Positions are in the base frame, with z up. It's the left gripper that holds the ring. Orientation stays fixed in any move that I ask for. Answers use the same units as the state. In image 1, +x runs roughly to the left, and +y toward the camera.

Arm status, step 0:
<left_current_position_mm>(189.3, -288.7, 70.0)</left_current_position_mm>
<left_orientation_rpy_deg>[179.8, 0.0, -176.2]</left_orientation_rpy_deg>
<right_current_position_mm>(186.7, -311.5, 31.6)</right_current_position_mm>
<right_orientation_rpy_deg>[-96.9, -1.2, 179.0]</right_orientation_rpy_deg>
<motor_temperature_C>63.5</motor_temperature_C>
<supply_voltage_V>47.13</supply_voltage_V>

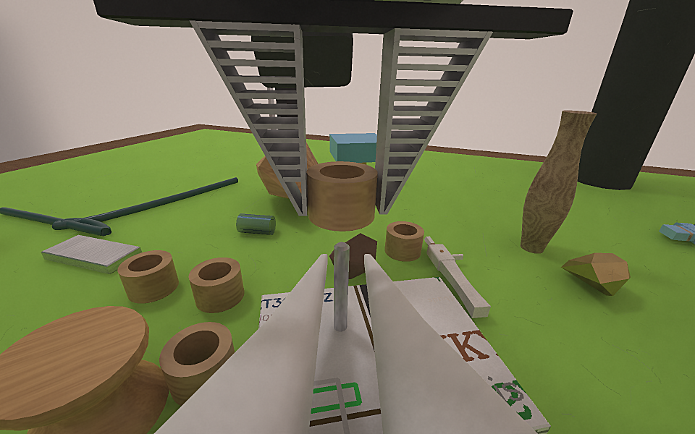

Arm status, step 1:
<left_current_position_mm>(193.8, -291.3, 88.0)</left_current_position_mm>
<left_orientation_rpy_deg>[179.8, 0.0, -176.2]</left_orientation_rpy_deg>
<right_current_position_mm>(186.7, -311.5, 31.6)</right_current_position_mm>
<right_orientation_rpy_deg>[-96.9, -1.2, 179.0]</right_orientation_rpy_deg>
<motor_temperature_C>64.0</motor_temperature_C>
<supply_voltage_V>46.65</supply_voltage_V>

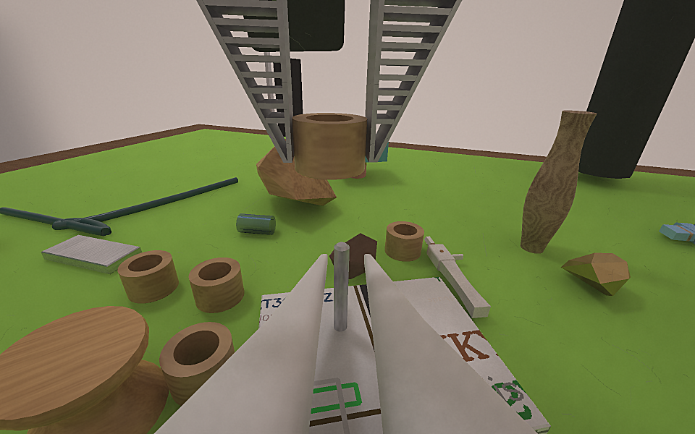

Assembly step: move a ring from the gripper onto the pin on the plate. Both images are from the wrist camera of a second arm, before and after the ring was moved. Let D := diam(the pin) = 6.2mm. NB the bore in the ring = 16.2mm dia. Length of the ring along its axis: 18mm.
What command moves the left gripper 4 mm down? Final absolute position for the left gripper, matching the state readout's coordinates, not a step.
(193.8, -291.3, 84.0)
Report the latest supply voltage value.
46.65 V
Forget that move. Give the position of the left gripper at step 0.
(189.3, -288.7, 70.0)
